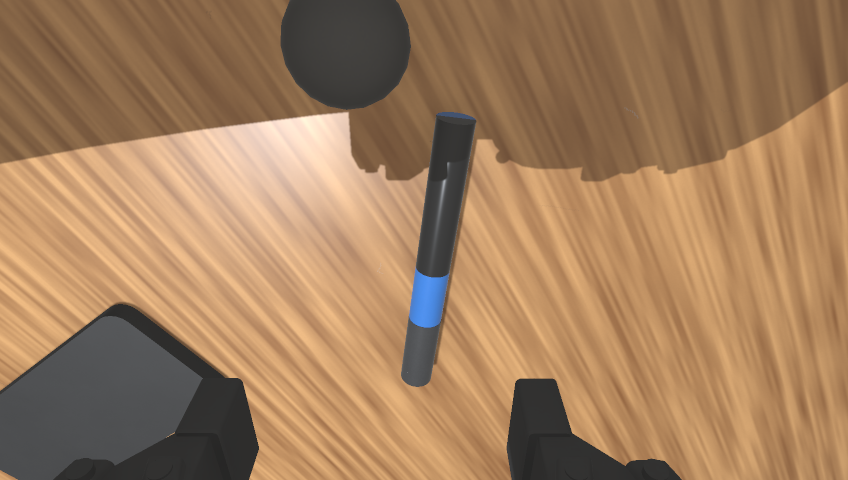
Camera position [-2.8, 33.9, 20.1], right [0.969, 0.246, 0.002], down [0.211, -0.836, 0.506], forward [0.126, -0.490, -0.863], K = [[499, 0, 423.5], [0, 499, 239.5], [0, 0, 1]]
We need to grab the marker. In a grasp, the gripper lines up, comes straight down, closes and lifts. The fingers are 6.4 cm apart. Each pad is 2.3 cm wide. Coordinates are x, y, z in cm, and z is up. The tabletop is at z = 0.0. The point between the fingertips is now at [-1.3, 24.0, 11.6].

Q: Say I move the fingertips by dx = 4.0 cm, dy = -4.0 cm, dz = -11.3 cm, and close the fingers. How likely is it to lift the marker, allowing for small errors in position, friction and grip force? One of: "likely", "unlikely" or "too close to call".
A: likely

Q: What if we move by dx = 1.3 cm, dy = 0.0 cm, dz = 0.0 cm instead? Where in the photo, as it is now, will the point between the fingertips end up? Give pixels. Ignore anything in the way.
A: [430, 423]

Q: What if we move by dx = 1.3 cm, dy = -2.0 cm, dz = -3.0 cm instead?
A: [414, 387]

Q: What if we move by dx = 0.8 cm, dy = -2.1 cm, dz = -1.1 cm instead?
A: [394, 438]

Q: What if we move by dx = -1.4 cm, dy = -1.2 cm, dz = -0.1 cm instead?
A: [318, 432]

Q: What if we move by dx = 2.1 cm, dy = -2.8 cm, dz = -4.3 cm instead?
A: [432, 378]

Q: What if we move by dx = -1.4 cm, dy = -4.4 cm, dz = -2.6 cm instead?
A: [317, 432]
